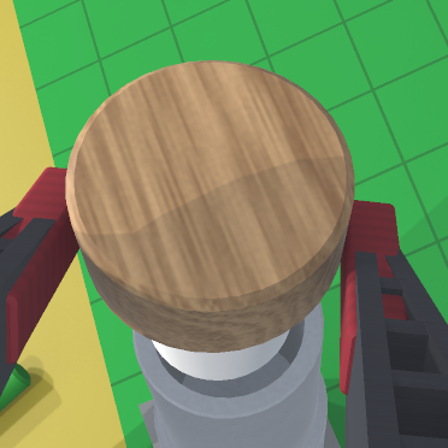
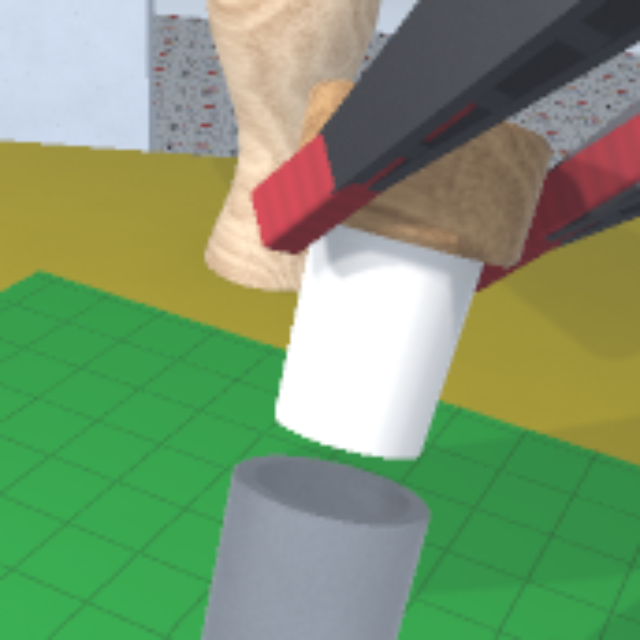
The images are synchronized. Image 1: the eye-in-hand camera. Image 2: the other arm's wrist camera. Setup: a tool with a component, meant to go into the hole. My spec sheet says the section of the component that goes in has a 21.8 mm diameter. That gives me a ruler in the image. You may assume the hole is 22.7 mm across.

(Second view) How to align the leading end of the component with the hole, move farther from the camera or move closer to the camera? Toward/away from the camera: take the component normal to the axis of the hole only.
farther
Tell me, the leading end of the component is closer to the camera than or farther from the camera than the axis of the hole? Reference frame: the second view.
closer
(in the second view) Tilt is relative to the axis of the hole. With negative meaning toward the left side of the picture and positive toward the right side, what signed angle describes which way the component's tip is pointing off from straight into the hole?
-2°
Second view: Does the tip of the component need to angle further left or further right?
Further right
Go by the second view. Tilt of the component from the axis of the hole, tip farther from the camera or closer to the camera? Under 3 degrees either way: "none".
none
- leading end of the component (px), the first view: (220, 309)
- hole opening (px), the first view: (229, 323)
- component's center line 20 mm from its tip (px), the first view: (217, 252)
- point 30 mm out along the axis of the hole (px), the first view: (216, 237)
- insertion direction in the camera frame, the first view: [-0.08, 0.48, 0.87]
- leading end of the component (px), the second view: (347, 433)
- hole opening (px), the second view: (332, 488)
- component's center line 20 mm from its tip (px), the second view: (387, 284)
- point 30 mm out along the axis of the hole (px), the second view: (383, 268)
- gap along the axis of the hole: 8 mm
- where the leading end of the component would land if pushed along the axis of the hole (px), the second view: (334, 491)
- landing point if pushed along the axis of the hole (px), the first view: (223, 330)
